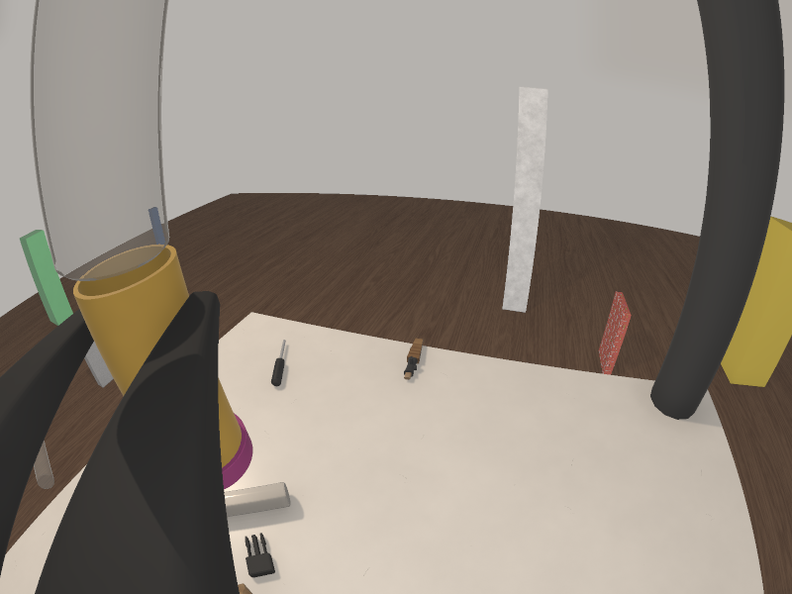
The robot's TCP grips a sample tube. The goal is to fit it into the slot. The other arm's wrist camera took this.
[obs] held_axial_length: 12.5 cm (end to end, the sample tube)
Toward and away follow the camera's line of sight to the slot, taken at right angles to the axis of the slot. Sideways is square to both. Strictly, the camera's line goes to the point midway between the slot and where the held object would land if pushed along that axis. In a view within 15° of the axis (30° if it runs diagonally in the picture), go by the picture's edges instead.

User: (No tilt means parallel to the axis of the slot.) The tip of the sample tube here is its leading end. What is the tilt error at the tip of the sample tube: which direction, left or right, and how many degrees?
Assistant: Left, 6°
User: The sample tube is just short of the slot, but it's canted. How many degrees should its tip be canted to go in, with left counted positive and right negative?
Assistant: -6°
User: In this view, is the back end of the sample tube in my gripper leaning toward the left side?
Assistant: No
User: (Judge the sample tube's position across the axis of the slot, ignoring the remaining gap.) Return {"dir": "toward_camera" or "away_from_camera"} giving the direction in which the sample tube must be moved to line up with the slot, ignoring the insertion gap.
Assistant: {"dir": "away_from_camera"}
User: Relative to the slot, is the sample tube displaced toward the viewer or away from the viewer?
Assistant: Toward the viewer
